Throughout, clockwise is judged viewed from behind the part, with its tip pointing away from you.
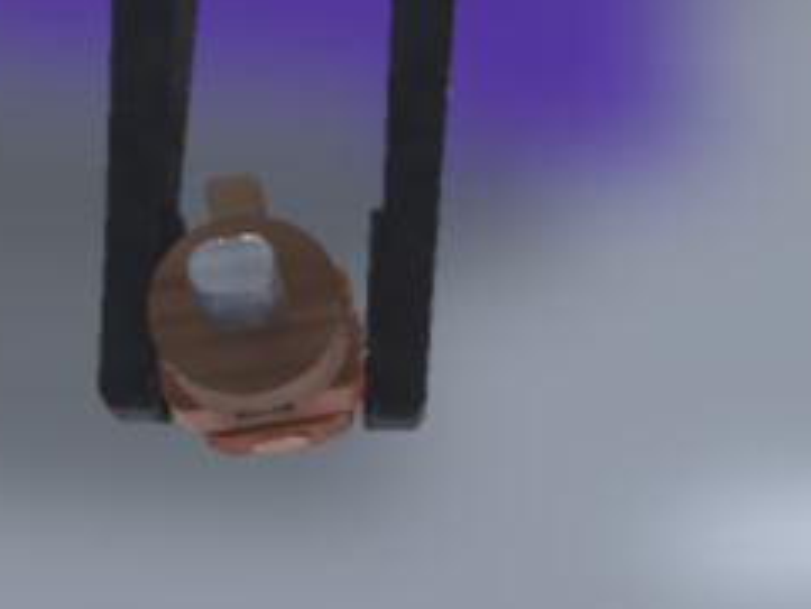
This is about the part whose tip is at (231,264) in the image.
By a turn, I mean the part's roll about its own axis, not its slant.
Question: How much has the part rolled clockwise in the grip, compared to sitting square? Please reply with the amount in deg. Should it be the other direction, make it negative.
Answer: 11
